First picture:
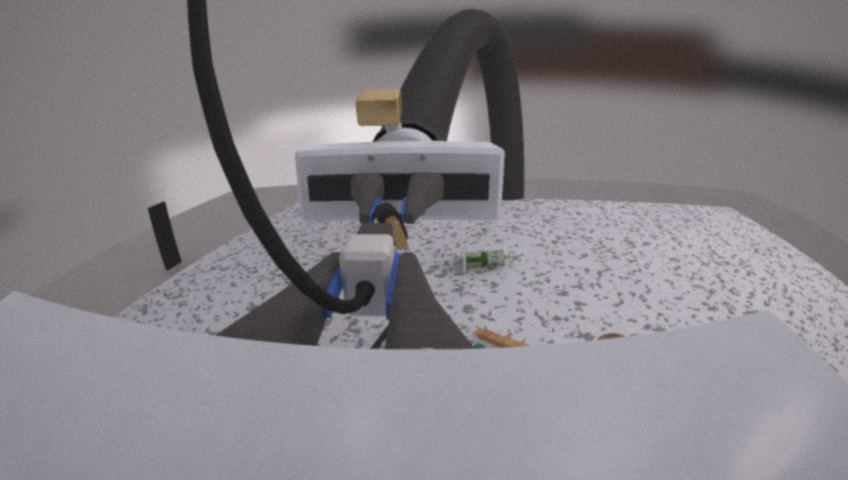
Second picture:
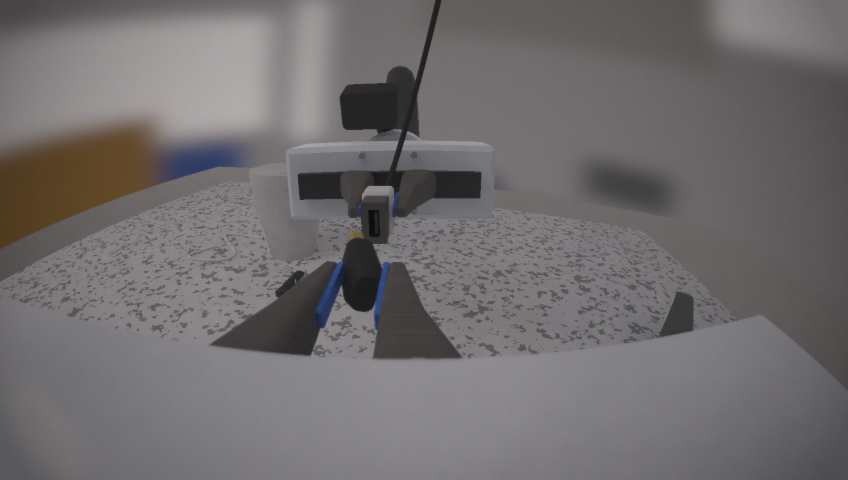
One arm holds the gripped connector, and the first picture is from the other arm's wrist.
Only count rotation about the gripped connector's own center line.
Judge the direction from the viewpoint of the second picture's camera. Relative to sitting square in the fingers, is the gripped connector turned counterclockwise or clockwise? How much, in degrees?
20 deg clockwise
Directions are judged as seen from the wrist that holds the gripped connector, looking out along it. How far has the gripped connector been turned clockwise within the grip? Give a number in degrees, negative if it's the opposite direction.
20
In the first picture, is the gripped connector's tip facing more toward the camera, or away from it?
toward
